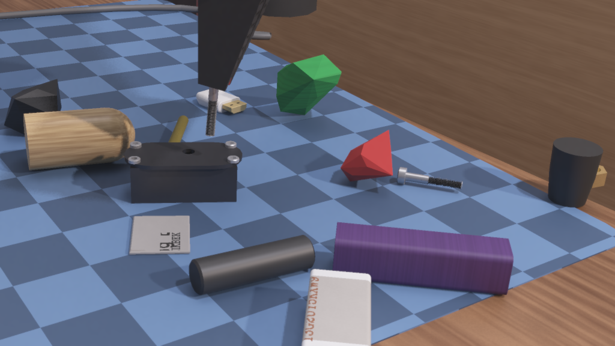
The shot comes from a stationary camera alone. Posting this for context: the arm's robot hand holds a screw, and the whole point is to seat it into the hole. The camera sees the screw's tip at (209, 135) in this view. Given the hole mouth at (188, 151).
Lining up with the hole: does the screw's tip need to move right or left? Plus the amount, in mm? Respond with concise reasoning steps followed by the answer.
Tip at (209, 135), hole at (188, 151)
Gap along the axis ≈ 12.6 mm
Pushed straight in, it lands at (209, 157)
Its miss has a component of 21.1 px right
Scale that way ≈ 1.93 px/mm
Offset = 21.1 / 1.93 = 10.9 mm
=> 10.9 mm left

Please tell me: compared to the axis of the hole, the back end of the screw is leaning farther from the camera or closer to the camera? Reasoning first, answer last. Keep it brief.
If it were straight, the screw would be seen about 67° from end-on
It's seen about 74° from end-on
Its back end leans 74 - 67 = 7° farther from the camera, so its tip points closer to the camera
=> farther

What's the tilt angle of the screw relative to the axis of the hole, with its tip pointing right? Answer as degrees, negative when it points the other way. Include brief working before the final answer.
Tip at (209, 135)
20 mm back along its center line: (213, 97)
If it were straight, that would be at (210, 98)
The difference has a component of 2.8 px right
At about 2.0 px/mm, that's 2.8 / 2.0 = 1.4 mm
Its back end leans asin(1.4 / 20) = 4° that way, so its tip points left
=> -4

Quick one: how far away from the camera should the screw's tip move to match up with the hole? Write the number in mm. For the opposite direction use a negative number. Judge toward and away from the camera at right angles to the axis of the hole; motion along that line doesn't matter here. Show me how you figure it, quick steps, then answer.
Tip at (209, 135), hole at (188, 151)
Gap along the axis ≈ 12.6 mm
Pushed straight in, it lands at (209, 157)
Its miss has a component of 5.9 px closer to the camera
Scale that way ≈ 0.79 px/mm
Offset = 5.9 / 0.79 = 7.5 mm
=> 7.5

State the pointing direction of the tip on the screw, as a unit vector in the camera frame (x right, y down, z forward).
[-0.12, 0.94, 0.31]

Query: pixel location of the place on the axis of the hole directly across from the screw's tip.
(188, 129)

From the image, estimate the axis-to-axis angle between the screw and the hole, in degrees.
8

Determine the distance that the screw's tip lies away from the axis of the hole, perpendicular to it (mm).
13.3
